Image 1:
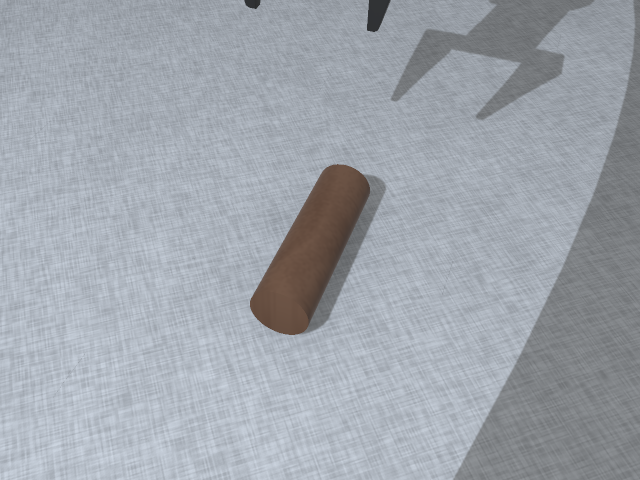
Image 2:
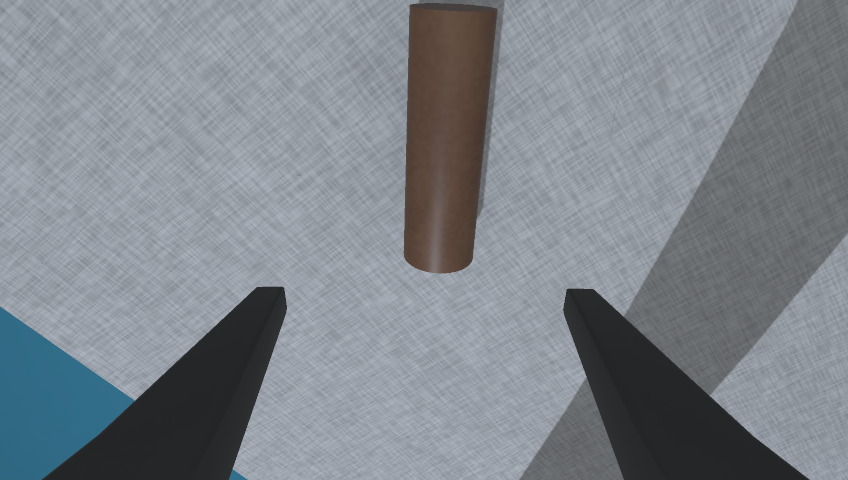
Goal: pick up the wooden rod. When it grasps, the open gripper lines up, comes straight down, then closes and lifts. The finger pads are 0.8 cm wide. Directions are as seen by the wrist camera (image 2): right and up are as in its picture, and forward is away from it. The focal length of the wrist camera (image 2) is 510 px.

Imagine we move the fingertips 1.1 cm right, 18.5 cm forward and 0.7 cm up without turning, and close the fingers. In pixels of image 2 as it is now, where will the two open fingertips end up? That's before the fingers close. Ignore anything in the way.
(390, 250) and (496, 251)

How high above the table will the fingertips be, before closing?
1.0 cm

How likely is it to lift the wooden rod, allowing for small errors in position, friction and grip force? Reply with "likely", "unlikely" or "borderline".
borderline
